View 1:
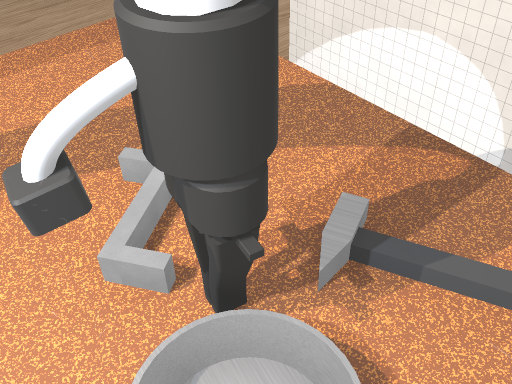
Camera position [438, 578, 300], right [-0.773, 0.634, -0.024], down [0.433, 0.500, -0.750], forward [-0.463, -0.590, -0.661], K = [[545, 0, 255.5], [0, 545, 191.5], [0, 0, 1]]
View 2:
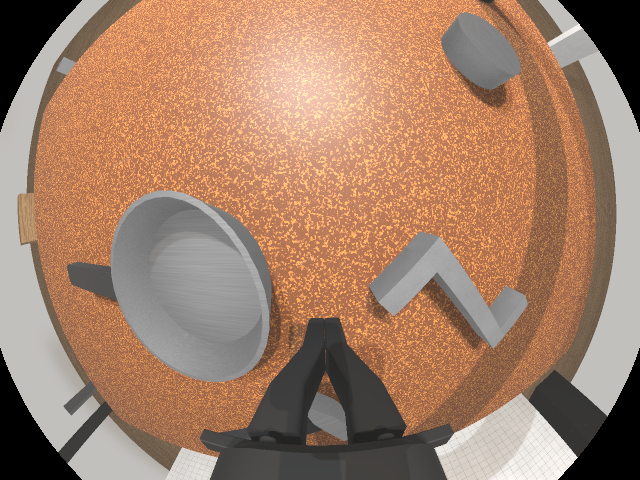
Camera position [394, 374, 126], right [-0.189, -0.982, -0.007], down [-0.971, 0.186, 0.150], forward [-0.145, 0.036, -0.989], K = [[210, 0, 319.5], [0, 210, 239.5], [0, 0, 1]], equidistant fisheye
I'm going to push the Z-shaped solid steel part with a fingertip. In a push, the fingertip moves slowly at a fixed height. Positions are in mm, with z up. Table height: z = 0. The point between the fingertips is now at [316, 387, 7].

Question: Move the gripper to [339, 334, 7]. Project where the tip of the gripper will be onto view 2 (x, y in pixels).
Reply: [398, 284]

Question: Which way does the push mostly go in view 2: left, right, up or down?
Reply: right

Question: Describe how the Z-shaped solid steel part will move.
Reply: It slides, and turns clockwise by about 15° (seen from above).

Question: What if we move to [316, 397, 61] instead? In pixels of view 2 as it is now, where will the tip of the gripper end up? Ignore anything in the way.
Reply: [303, 396]
